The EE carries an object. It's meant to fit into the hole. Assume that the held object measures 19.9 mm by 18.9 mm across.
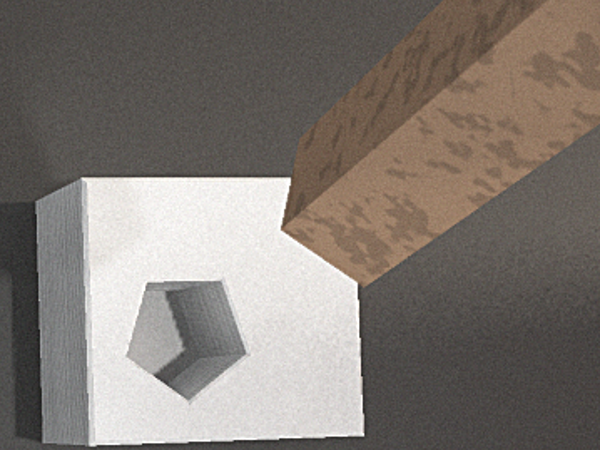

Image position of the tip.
(354, 204)

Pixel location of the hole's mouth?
(186, 334)

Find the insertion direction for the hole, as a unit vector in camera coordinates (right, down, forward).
[-0.24, 0.10, 0.97]

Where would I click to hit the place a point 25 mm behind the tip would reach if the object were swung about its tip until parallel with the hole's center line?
(438, 180)

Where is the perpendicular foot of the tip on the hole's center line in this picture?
(394, 305)

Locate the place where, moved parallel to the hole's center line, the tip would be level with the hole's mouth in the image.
(157, 260)

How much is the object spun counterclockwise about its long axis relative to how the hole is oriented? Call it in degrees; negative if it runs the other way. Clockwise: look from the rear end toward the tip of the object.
0

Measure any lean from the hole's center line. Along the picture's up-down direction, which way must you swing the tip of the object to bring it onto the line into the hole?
Upward

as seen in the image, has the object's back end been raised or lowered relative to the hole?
it's been raised.

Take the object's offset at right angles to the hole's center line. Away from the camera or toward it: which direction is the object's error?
Toward the camera.

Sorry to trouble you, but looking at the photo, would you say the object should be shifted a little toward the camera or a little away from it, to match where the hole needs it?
away

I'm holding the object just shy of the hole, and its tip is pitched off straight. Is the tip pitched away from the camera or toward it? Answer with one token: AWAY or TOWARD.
TOWARD

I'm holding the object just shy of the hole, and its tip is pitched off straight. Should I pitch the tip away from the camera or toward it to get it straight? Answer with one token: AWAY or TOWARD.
AWAY
